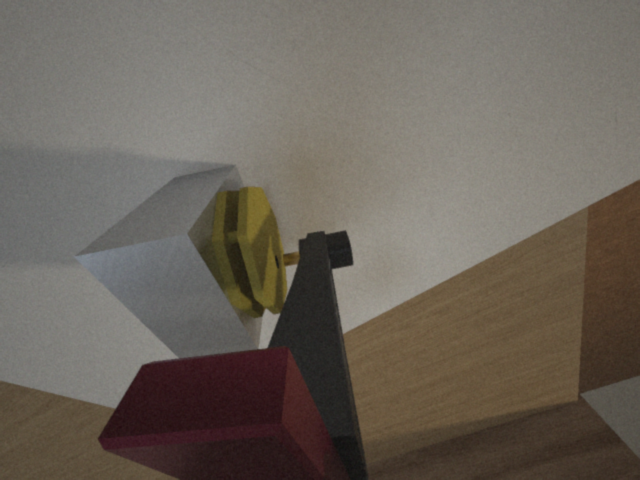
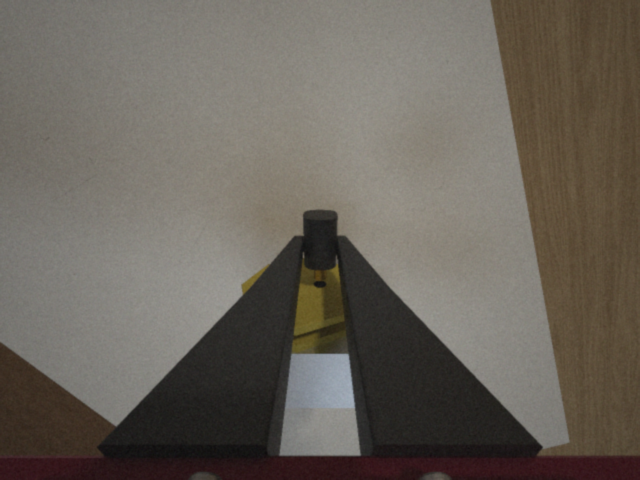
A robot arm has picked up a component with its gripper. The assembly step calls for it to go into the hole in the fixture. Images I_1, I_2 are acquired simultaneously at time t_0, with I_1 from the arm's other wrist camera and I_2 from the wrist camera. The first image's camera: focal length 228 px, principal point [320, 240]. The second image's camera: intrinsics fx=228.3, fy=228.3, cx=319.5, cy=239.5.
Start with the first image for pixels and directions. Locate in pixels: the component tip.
[284, 260]
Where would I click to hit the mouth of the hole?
[277, 262]
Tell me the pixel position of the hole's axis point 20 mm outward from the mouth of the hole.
[310, 255]
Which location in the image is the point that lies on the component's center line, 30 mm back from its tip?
[335, 250]
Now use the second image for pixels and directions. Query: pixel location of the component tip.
[320, 277]
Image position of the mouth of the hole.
[320, 284]
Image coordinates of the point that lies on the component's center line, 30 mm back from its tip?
[320, 229]
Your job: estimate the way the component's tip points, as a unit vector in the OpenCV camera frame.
[0.00, 0.93, 0.37]
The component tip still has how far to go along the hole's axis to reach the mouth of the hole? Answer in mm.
4.3 mm
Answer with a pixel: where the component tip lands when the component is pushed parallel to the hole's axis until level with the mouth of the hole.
[320, 283]
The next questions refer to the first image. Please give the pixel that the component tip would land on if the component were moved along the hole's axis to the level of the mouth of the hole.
[277, 261]
